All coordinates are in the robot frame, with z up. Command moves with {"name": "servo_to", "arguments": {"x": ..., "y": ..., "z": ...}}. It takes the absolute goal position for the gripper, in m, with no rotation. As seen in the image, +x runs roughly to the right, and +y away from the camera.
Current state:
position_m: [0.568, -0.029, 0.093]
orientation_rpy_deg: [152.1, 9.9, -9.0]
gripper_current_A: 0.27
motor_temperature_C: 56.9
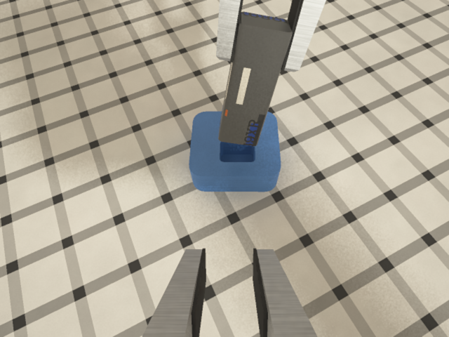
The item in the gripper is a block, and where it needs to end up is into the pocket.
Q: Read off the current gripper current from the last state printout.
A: 0.27 A
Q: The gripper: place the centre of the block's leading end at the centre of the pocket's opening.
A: {"name": "servo_to", "arguments": {"x": 0.569, "y": -0.024, "z": 0.069}}
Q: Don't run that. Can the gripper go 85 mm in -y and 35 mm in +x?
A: {"name": "servo_to", "arguments": {"x": 0.603, "y": -0.114, "z": 0.093}}
